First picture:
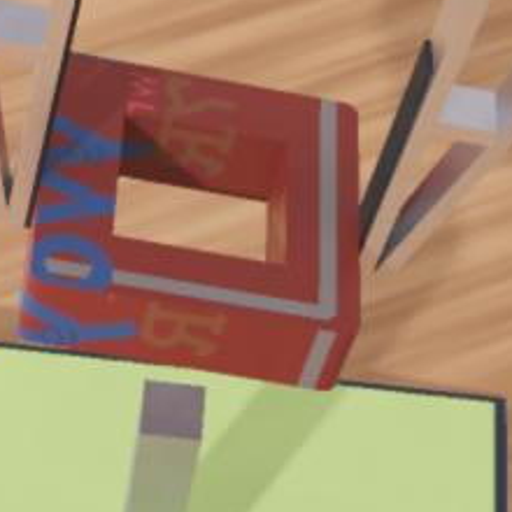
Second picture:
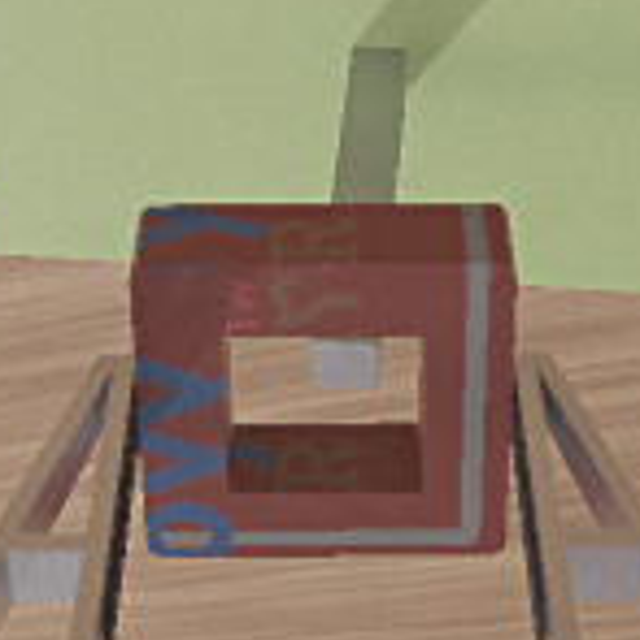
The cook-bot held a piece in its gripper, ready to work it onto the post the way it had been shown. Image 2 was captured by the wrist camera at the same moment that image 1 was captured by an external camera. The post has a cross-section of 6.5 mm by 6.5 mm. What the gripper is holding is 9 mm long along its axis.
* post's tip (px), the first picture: (173, 409)
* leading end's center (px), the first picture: (184, 248)
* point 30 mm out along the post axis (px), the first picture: (203, 254)
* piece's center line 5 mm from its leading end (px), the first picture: (194, 215)
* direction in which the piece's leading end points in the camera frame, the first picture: [-0.21, 0.64, 0.74]
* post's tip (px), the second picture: (344, 365)
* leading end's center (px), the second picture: (324, 349)
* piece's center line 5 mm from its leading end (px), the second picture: (324, 384)
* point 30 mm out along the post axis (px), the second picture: (314, 626)
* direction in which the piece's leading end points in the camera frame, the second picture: [0.00, -0.45, 0.89]
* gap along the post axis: 10.2 mm
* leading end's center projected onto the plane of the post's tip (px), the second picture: (335, 269)
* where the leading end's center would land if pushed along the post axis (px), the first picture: (175, 299)

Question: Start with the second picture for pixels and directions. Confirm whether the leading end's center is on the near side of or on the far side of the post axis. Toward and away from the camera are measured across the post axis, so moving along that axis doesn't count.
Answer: near side

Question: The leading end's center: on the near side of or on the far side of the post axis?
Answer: near side

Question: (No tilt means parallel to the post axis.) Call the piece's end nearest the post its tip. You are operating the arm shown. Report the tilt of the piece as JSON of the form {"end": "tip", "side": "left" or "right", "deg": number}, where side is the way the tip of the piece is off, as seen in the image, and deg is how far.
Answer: {"end": "tip", "side": "left", "deg": 4.7}

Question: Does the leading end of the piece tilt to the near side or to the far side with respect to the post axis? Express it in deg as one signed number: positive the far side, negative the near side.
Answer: 10.0

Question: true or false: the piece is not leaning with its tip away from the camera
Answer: false

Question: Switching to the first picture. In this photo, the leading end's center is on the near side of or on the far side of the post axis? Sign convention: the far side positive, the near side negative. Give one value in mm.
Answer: 13.4

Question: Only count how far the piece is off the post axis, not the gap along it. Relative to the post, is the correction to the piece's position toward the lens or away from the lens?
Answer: Toward the lens
